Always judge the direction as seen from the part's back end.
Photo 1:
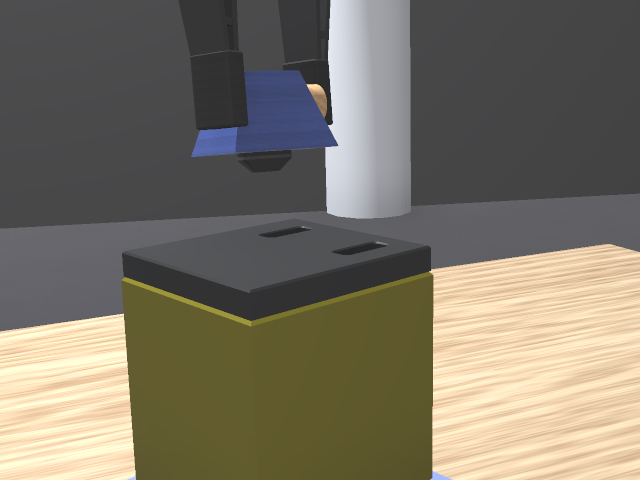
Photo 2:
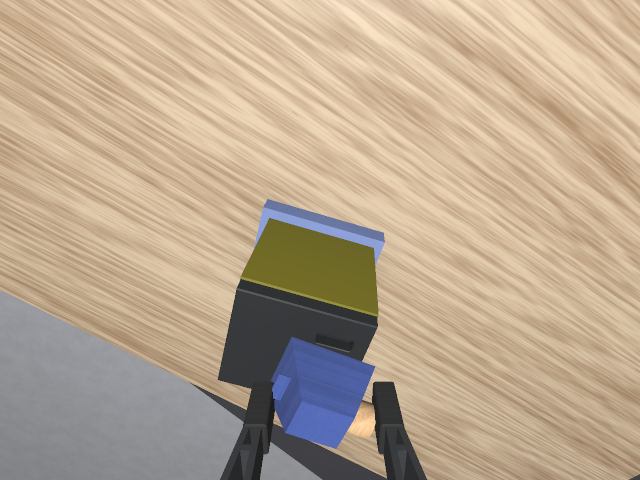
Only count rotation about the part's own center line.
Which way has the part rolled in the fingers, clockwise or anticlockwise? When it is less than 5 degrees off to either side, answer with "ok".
clockwise

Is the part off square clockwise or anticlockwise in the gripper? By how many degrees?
clockwise, 23 degrees
